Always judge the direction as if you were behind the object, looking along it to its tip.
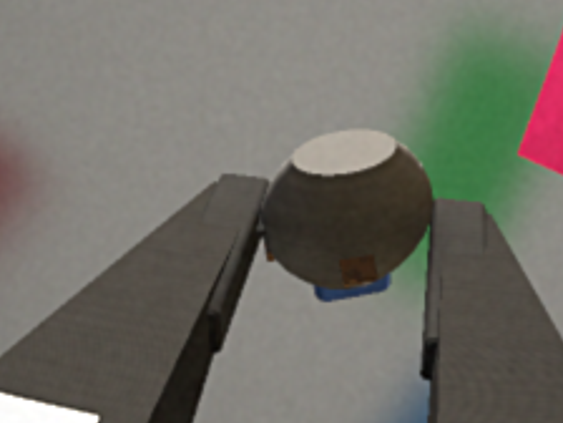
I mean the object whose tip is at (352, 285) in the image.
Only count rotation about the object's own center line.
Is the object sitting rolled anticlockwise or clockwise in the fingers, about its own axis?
anticlockwise
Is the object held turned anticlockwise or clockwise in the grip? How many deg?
18 degrees anticlockwise
